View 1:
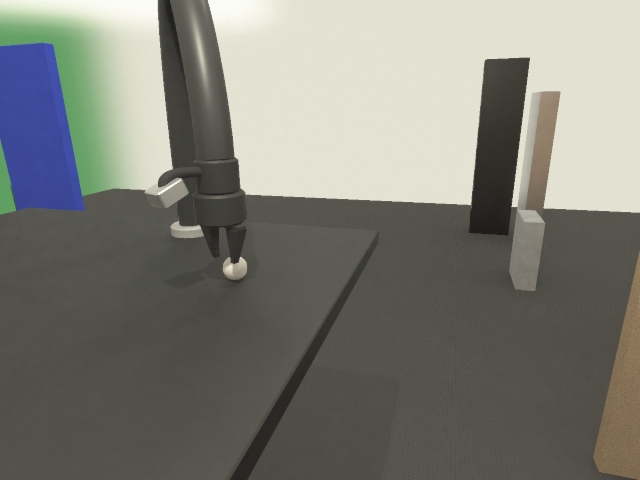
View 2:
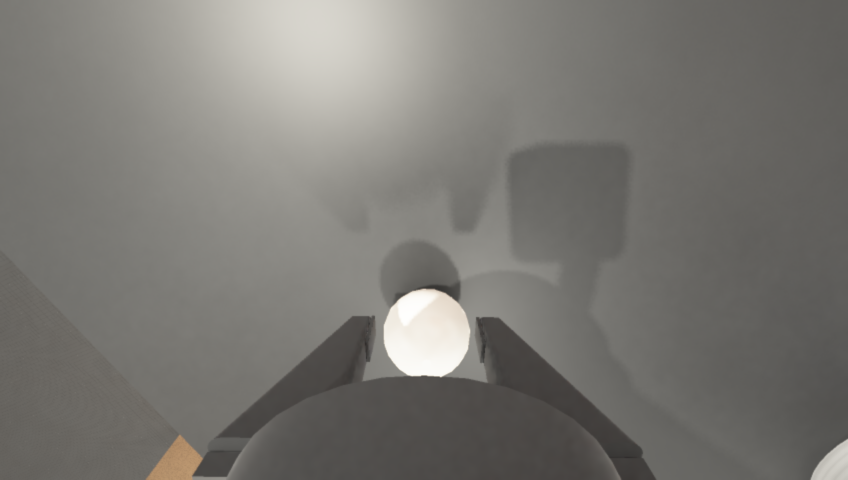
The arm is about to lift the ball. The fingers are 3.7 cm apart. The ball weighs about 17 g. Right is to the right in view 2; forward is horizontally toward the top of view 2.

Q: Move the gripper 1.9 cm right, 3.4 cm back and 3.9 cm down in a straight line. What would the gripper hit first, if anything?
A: The ball
